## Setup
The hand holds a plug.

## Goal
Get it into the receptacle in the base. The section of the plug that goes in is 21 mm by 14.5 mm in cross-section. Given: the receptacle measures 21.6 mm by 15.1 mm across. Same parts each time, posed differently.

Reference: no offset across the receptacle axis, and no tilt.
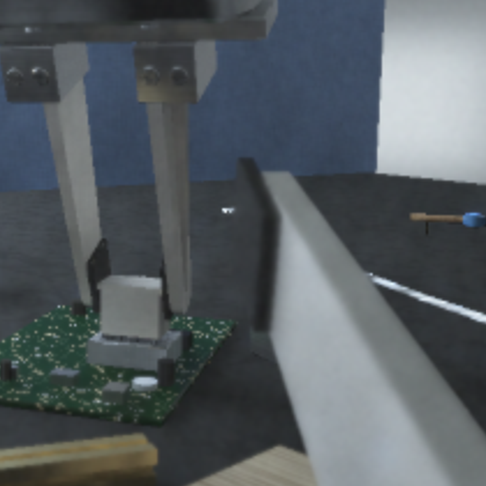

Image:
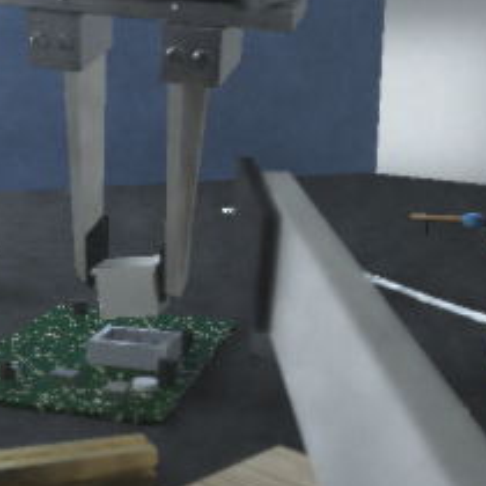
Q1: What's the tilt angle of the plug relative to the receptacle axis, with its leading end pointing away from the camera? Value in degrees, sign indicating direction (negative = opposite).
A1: 0
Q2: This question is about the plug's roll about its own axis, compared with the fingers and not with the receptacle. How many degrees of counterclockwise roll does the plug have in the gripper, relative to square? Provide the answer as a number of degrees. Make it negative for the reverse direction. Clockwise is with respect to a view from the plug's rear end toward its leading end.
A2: 1
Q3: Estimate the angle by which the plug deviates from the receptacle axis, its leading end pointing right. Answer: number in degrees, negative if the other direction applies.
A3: 8
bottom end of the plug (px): [135, 311]
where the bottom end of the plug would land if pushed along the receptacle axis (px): [135, 332]

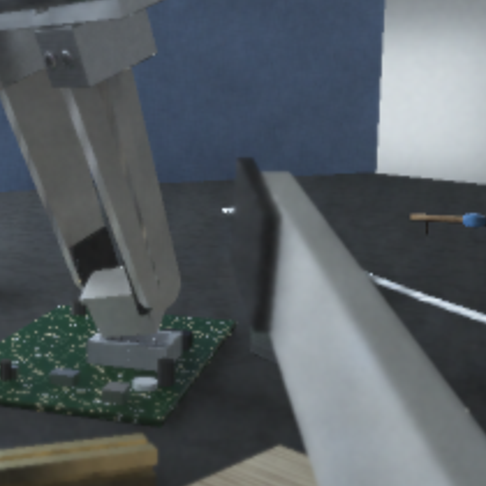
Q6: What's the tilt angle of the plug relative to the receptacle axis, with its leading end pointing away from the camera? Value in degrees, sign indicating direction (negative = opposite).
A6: 23
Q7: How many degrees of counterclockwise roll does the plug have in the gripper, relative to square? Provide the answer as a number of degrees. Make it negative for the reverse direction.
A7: 29
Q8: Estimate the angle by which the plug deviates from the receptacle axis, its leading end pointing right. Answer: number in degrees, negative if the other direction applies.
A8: 19
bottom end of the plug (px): [133, 321]
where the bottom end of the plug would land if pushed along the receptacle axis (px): [133, 337]

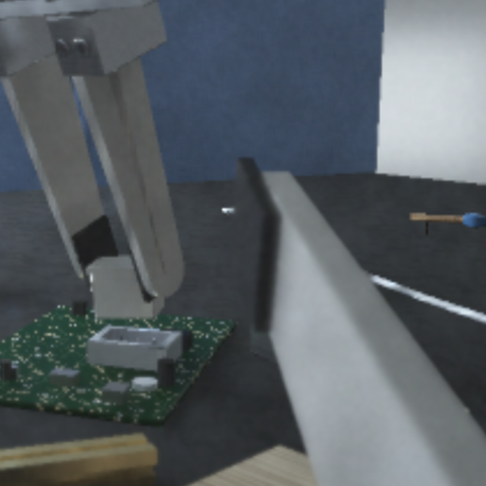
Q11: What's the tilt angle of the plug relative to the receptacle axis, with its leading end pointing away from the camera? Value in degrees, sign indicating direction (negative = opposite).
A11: 4
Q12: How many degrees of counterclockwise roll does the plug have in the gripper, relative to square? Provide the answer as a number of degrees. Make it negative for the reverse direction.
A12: 29
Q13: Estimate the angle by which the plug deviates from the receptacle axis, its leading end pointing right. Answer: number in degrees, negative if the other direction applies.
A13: 6
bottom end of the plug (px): [130, 311]
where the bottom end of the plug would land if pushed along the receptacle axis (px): [129, 338]

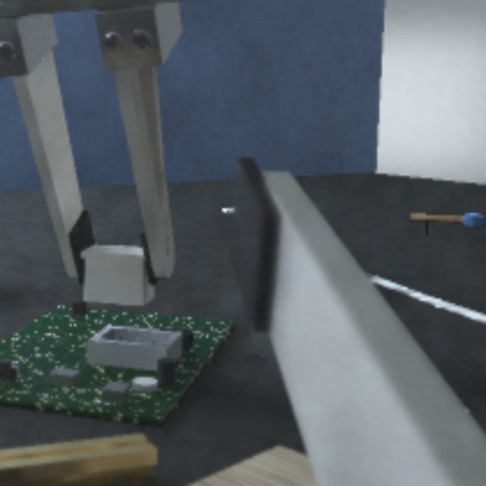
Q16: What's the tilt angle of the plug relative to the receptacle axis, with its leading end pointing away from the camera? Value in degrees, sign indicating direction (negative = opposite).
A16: 0
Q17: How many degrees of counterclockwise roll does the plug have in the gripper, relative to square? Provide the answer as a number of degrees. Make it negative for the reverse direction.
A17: 2
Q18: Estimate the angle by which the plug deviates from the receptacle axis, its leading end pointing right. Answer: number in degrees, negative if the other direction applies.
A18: 0
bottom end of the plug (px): [119, 299]
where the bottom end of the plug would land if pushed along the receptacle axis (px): [119, 332]

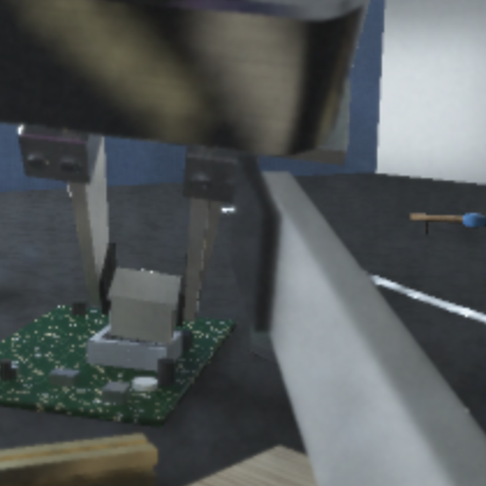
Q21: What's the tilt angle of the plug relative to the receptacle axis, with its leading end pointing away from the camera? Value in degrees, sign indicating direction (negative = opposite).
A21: 26
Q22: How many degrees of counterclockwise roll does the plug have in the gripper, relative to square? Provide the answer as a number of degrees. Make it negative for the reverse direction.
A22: 0
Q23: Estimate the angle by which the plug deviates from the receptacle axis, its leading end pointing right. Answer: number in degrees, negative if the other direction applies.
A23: -3
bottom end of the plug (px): [143, 326]
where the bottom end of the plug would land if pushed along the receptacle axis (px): [143, 338]

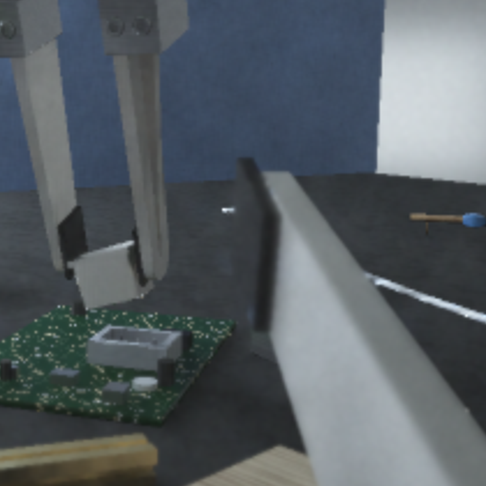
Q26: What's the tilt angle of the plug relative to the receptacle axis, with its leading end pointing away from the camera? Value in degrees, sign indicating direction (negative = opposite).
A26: -4
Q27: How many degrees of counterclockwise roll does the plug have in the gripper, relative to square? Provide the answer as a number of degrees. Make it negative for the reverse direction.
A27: 0
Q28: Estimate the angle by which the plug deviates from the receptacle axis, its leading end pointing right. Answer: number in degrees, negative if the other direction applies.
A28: 18
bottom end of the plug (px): [120, 299]
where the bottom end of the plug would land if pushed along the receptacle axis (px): [120, 336]

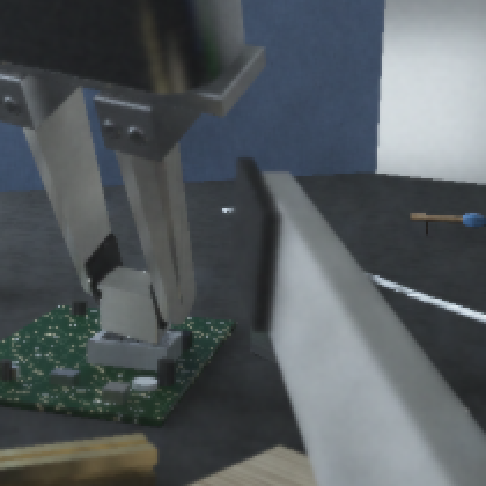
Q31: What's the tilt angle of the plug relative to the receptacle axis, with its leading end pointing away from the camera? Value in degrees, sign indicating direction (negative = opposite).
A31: 16
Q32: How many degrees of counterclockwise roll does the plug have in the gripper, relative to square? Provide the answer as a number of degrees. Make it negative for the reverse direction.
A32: 9
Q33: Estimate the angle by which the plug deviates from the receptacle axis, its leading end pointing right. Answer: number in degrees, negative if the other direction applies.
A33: -2
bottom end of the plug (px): [136, 327]
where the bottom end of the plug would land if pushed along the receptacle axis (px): [135, 336]
